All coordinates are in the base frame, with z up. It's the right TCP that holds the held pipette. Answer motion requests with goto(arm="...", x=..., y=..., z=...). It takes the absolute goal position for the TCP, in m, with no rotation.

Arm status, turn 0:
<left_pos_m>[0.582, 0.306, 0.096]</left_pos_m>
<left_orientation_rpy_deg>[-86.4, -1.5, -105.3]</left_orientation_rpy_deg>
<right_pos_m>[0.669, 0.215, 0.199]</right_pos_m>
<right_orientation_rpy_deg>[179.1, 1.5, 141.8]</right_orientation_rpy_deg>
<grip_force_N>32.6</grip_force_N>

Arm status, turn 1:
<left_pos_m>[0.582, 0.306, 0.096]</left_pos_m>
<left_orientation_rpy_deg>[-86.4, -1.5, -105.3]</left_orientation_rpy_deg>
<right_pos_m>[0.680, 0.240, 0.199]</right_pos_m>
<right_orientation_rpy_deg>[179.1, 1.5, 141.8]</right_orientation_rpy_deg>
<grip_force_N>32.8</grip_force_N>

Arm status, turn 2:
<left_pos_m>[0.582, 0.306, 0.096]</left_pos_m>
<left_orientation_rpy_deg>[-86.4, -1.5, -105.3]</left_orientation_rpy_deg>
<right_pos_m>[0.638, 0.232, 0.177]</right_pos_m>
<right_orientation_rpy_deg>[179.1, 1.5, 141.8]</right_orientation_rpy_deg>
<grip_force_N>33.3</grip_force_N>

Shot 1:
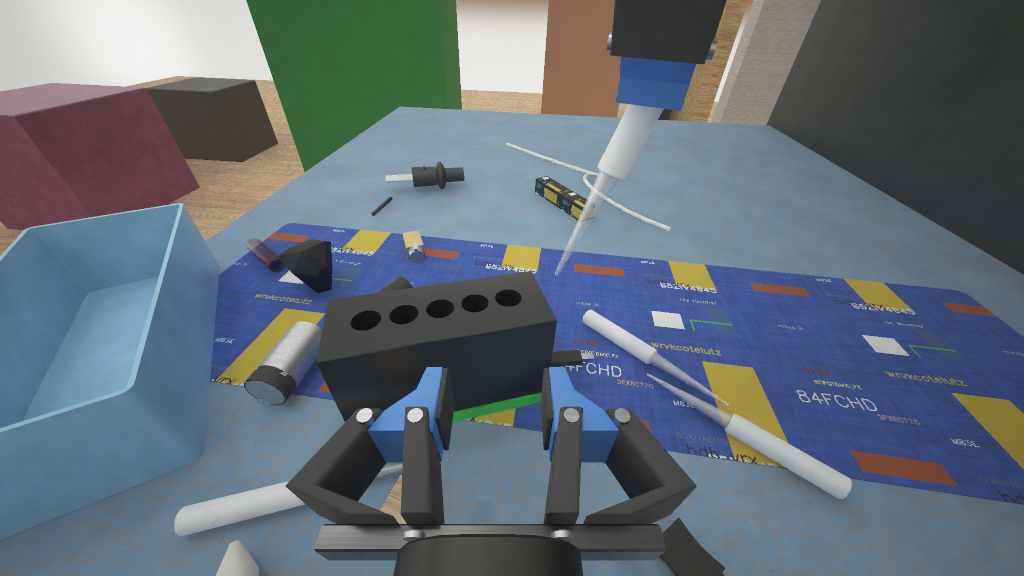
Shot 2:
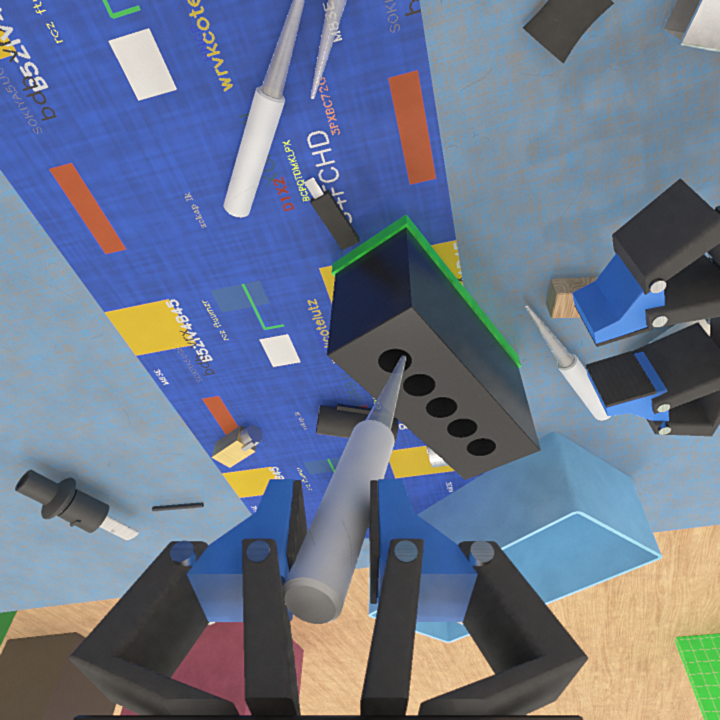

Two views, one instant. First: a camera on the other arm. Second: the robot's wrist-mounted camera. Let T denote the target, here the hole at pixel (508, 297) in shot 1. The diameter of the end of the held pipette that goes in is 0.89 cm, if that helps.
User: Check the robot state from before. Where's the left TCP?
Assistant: [0.582, 0.306, 0.096]
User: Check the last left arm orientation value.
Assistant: [-86.4, -1.5, -105.3]
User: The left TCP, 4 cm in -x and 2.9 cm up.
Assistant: goto(arm="left", x=0.542, y=0.306, z=0.125)
